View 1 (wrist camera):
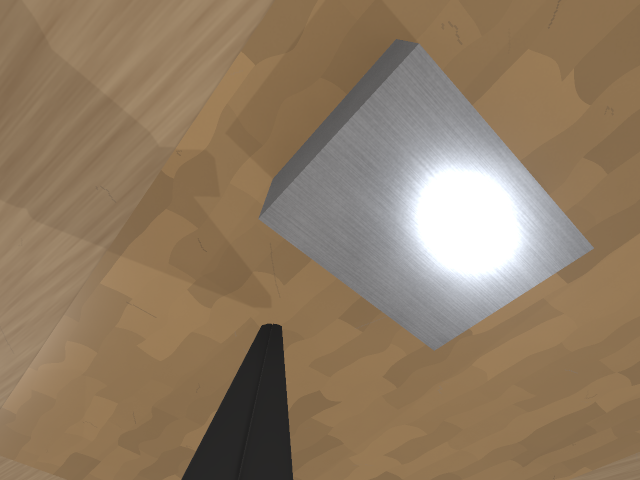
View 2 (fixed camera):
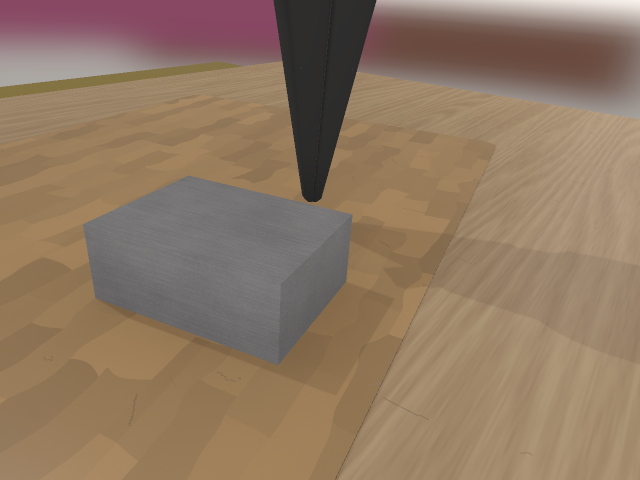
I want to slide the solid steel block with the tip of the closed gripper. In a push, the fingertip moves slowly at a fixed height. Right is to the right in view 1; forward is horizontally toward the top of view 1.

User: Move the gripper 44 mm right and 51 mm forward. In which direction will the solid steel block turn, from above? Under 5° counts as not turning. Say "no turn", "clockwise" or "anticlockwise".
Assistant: no turn

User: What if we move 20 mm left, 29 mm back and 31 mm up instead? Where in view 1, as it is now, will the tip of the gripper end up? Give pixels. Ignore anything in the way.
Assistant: (217, 435)
